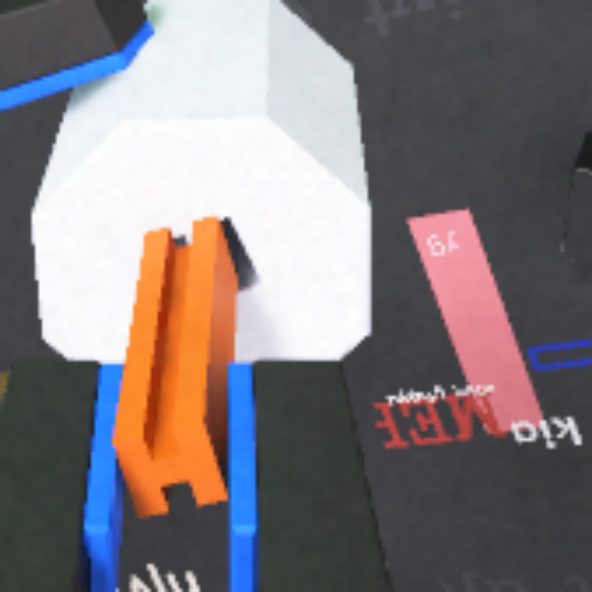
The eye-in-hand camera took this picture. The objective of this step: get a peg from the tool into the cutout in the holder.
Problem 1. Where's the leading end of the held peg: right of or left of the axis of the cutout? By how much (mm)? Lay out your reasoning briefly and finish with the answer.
Tip at (191, 255), cutout at (210, 264)
Gap along the axis ≈ 0.2 mm
Pushed straight in, it lands at (191, 255)
Its miss has a component of 19.3 px left
Scale that way ≈ 8.11 px/mm
Offset = 19.3 / 8.11 = 2.4 mm
Answer: left, 2.4 mm
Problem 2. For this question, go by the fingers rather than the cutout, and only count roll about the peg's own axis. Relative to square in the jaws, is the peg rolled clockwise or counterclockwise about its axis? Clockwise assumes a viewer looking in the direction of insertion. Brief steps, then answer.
Across its tip, its midline runs from (155, 264) to (227, 247)
Square in the fingers, that would run from (154, 255) to (229, 256)
So it's rolled about 15° counterclockwise
Answer: counterclockwise
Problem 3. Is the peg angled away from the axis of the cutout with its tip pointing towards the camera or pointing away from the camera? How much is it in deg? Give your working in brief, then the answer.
If it were straight, the peg would be seen about 26° from end-on
It's seen about 27° from end-on
Its tail end leans 27 - 26 = 1° away from the camera, so its tip points towards the camera
Answer: towards, 1 degree
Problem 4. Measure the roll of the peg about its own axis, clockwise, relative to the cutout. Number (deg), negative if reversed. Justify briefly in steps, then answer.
Across its tip, its midline runs from (155, 264) to (227, 247)
Matched to the cutout, that would run from (157, 269) to (225, 242)
So it's rolled about 10° clockwise
Answer: 10
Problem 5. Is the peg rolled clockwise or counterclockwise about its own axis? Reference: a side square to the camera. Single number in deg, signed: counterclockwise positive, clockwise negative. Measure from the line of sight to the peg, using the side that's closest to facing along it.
21
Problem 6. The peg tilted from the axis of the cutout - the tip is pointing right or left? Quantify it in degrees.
0 degrees
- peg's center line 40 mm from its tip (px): (174, 437)
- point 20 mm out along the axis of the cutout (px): (203, 342)
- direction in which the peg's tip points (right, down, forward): [0.04, -0.41, 0.91]
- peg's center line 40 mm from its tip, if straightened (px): (172, 428)
